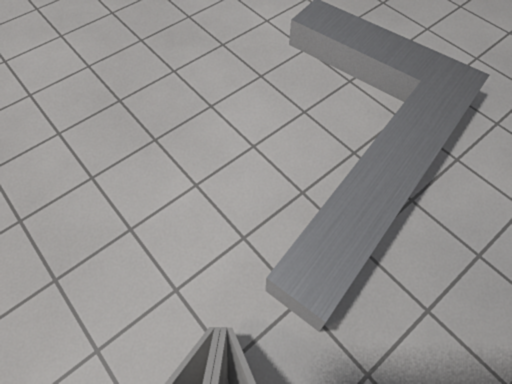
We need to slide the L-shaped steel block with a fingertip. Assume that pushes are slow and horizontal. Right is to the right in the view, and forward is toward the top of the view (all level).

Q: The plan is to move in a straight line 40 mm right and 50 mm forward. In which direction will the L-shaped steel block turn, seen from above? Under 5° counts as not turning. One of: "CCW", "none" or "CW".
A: none

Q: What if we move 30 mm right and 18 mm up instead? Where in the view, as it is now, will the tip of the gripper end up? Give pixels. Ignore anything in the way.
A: (338, 342)

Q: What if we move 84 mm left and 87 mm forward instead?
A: (21, 119)
